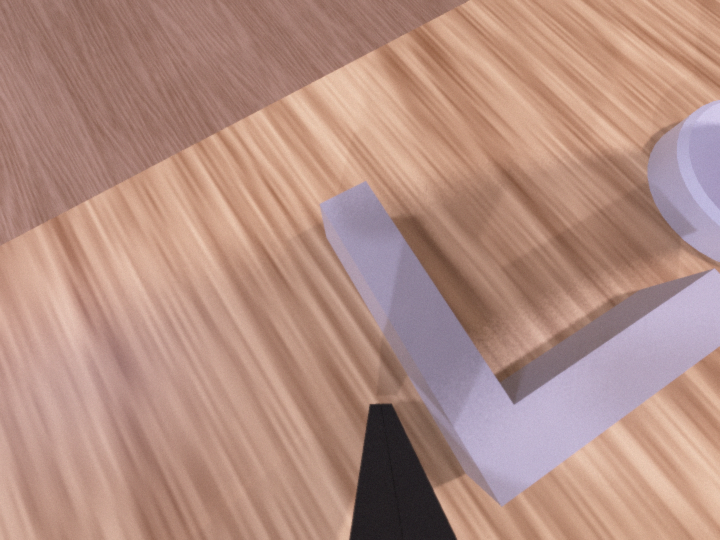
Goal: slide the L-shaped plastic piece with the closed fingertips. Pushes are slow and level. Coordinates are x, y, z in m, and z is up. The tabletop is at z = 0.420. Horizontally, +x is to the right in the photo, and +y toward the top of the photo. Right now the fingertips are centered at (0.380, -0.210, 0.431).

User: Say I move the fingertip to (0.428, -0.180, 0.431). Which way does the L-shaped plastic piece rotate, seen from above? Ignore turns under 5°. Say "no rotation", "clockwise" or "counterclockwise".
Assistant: no rotation

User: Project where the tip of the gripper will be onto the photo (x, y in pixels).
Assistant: (492, 342)

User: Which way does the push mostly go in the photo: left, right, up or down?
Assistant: right
